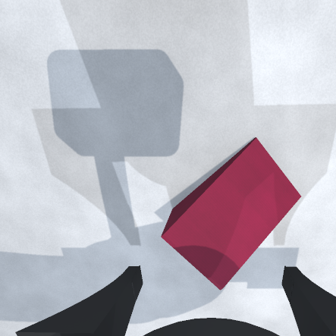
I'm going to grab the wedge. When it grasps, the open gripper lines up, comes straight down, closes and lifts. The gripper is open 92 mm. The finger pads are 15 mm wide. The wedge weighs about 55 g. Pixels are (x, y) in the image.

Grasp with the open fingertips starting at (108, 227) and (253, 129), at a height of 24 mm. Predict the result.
The fingers miss it, and close on air.
